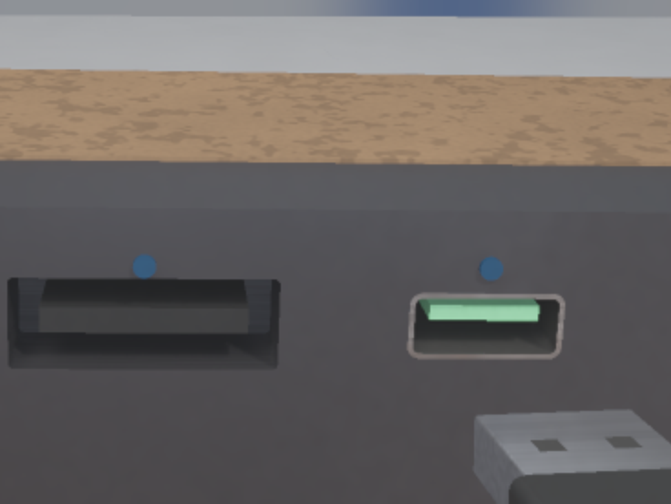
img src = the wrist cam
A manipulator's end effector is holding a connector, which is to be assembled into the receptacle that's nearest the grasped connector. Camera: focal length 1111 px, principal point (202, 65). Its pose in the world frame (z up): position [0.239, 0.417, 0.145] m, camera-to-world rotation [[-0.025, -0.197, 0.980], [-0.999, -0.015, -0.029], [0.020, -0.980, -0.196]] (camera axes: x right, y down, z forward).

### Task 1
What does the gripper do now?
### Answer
Tilt the connector's tail end 3 degrees left and 6 degrees down in the image, pivoting on its leading end. Shift the connector 0.7 mm left and 2.0 mm up in the image. Then guide it straight in.
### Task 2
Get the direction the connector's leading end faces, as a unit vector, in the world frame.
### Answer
[0.99, 0.06, -0.11]
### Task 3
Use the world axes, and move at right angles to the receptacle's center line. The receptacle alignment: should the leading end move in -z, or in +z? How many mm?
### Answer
2.0 mm +z
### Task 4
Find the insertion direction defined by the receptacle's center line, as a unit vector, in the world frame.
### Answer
[1.00, 0.01, 0.00]
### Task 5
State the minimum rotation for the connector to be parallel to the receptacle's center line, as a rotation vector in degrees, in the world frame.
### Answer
[0, -6, -3]
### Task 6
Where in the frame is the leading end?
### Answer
(552, 440)
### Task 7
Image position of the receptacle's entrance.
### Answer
(486, 326)
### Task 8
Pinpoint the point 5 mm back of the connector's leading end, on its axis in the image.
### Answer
(580, 471)
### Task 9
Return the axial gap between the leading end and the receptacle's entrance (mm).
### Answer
15.3
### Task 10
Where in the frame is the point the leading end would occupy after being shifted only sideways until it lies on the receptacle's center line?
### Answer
(545, 415)
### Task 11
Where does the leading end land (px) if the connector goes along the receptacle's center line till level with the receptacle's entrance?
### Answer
(492, 347)
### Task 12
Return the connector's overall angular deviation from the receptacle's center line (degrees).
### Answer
7
